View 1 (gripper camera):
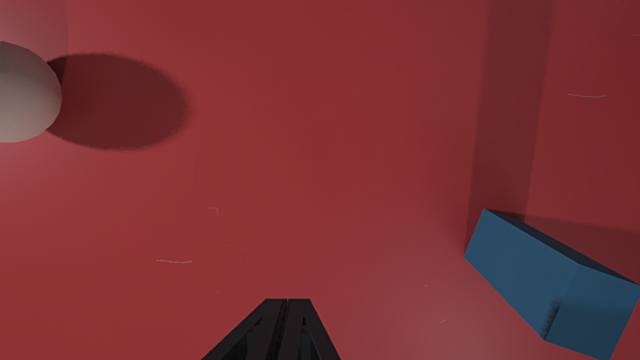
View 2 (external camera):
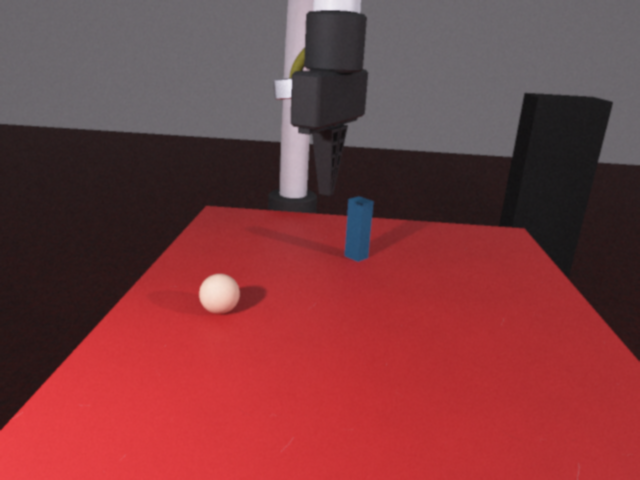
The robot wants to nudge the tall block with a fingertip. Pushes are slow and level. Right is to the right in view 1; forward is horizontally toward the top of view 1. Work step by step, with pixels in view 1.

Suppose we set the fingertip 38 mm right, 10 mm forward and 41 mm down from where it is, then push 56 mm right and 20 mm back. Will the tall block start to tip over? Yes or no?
Center of mass: (532, 268)
Path: (412, 243) to (578, 301)
The push is 76 mm up, and the edge of the base is 11 mm past the center of mass.
Tipping takes table friction over about 0.1, and most tables have more.
Answer: Yes
